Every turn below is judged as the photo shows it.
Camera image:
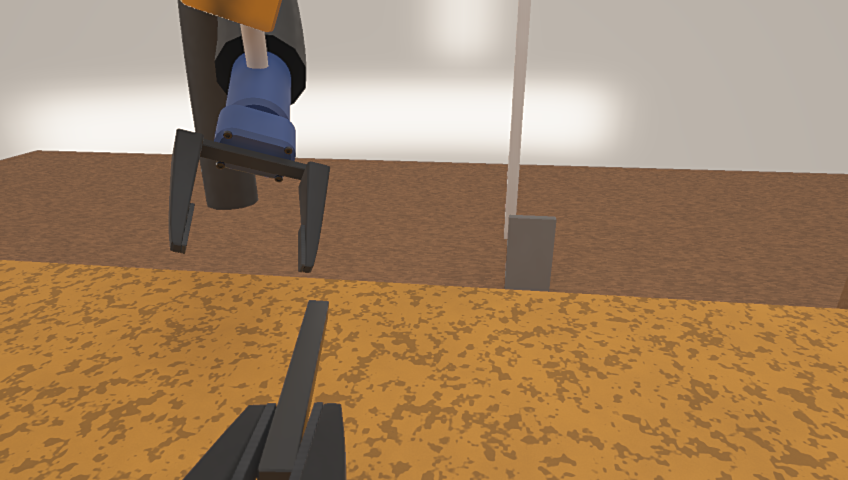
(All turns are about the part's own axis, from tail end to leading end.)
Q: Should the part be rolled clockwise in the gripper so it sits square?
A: no
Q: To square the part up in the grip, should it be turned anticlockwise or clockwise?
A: anticlockwise
